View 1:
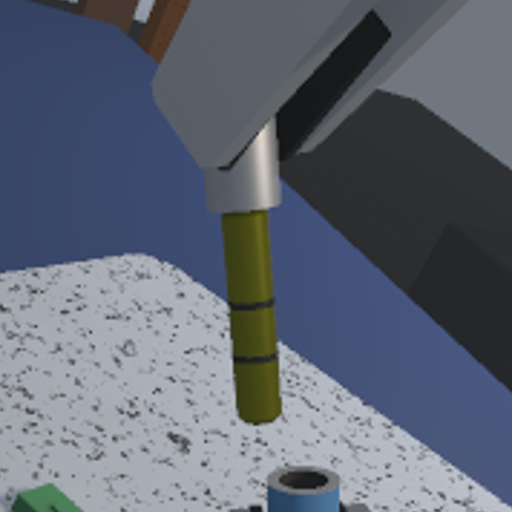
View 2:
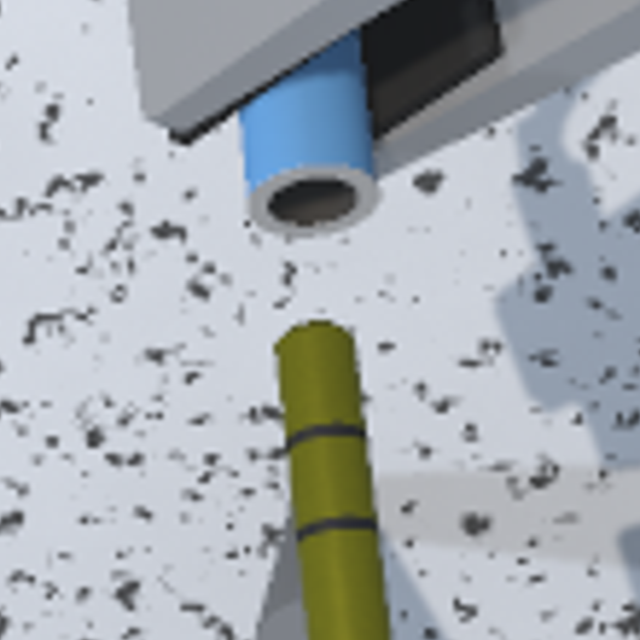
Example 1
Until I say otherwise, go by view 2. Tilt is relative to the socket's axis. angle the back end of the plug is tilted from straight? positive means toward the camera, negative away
-4.5°
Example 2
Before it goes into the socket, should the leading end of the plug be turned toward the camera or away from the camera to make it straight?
away
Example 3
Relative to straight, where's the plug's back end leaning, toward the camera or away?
It's leaning away from the camera.
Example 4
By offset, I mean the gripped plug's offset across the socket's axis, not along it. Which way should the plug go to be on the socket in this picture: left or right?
right
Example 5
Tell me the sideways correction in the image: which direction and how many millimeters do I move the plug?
Right, 1.1 mm
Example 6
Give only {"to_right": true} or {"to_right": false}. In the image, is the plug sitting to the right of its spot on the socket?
{"to_right": false}
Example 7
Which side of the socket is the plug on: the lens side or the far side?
the far side
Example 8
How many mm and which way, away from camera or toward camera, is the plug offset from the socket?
7.8 mm away from the camera.
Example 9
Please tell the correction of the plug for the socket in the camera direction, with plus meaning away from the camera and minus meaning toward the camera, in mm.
-7.8 mm
